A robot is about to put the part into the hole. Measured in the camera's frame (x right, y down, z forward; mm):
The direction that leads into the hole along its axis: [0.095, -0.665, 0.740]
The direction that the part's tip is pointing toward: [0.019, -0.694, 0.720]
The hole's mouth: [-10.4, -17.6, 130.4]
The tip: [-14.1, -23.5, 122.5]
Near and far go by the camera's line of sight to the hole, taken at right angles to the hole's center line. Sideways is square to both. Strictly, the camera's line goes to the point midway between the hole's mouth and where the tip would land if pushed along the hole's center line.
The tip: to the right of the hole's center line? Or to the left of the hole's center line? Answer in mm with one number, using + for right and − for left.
-6.3
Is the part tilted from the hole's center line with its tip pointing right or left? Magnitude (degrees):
left, 4.8°
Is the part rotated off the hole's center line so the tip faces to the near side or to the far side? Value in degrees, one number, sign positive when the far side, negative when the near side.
-0.6
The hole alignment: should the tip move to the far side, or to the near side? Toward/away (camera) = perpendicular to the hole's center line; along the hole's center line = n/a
far side
